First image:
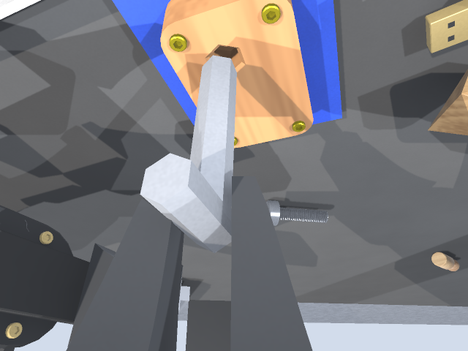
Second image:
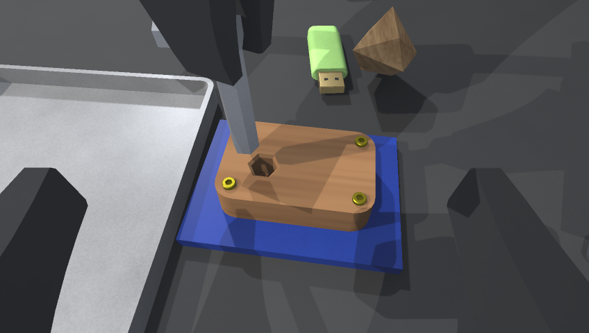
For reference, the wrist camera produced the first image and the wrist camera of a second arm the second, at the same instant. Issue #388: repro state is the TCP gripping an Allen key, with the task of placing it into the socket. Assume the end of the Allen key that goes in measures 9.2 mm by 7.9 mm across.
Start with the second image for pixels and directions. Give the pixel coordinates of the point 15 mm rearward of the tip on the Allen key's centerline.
(239, 115)
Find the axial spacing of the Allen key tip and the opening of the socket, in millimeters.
9.5
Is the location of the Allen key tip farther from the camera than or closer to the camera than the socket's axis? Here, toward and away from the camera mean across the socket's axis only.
Farther
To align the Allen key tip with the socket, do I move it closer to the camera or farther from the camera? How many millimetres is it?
2.0 mm closer
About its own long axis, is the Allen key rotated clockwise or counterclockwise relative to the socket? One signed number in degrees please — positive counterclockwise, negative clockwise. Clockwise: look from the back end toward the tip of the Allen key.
1
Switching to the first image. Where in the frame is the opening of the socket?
(225, 61)
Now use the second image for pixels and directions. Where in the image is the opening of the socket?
(263, 165)
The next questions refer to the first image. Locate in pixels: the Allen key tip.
(219, 68)
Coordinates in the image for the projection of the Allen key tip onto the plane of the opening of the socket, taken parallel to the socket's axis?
(220, 45)
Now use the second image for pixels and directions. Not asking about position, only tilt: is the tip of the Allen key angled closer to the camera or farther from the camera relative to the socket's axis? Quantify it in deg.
1 degree farther
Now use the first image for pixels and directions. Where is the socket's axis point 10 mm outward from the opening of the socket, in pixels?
(225, 85)
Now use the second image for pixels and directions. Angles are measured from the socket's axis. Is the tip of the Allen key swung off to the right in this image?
Yes.
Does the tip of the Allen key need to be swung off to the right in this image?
No.
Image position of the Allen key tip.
(246, 145)
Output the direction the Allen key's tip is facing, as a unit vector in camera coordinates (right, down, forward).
[0.03, 0.58, 0.81]
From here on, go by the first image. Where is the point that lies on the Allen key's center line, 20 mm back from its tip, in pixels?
(214, 125)
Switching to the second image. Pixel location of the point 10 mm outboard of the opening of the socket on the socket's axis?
(262, 147)
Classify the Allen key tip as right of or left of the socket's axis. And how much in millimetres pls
5.2 mm left
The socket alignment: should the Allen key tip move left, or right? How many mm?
5.2 mm right
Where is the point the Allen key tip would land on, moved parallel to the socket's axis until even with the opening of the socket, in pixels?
(249, 162)
